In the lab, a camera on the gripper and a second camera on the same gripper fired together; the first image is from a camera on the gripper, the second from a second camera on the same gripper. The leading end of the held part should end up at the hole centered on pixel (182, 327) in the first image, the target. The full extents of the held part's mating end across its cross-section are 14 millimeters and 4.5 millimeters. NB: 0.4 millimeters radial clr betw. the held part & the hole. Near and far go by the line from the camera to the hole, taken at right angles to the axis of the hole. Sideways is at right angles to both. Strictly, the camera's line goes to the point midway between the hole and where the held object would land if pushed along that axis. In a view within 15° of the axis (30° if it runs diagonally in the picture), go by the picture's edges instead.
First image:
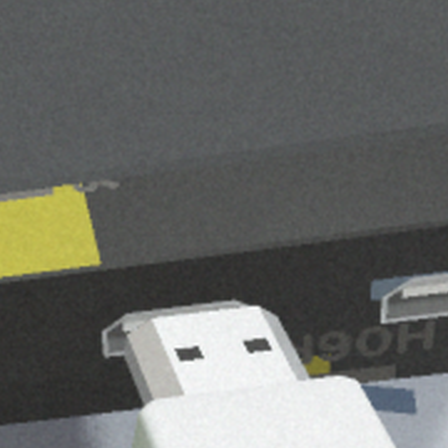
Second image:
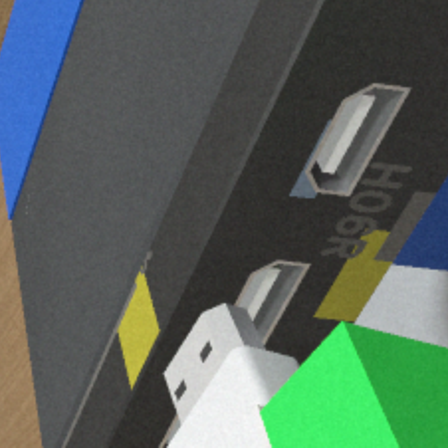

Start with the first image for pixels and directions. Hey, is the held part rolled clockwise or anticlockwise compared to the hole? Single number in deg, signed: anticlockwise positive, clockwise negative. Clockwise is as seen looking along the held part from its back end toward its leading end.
-10

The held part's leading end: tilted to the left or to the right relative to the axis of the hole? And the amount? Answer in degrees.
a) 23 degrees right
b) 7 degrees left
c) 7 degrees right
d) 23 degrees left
b

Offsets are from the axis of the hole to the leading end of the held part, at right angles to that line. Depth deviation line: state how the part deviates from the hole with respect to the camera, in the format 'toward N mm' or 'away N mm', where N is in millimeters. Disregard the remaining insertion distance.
toward 10 mm

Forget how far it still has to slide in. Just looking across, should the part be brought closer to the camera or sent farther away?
farther away

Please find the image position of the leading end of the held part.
[200, 326]

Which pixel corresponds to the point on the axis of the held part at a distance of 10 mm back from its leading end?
[246, 424]

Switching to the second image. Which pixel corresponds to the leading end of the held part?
[199, 346]

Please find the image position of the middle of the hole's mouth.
[260, 304]

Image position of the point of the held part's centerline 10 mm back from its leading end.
[228, 418]

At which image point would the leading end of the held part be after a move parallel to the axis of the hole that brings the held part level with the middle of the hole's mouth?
[184, 294]

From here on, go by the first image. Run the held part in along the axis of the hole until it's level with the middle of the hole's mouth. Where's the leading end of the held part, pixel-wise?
[180, 261]
